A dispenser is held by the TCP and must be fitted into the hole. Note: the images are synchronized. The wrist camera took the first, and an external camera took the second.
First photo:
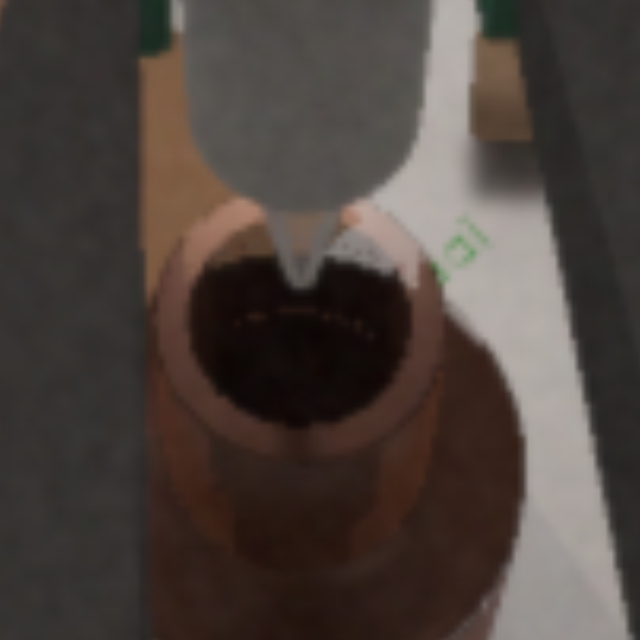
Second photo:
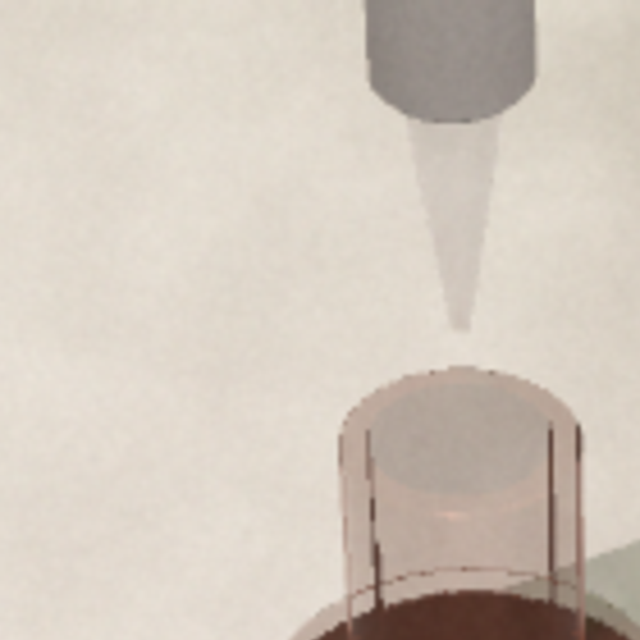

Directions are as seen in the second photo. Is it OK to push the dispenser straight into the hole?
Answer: Yes. It's lined up and straight, so guide it straight in.
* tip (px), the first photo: [301, 275]
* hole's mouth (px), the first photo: [299, 318]
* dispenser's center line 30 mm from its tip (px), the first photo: [304, 86]
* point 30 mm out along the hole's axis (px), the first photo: [303, 149]
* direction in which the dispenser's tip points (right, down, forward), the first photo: [0.04, 0.54, 0.84]
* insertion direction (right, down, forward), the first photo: [0.04, 0.53, 0.84]
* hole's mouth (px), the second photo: [460, 439]
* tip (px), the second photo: [460, 326]
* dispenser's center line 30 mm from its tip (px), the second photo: [451, 49]
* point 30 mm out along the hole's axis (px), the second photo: [450, 171]
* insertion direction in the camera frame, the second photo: [-0.01, 0.68, 0.73]
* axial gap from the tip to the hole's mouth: 12.0 mm
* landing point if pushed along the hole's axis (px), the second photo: [464, 429]
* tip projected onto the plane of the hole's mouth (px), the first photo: [299, 336]
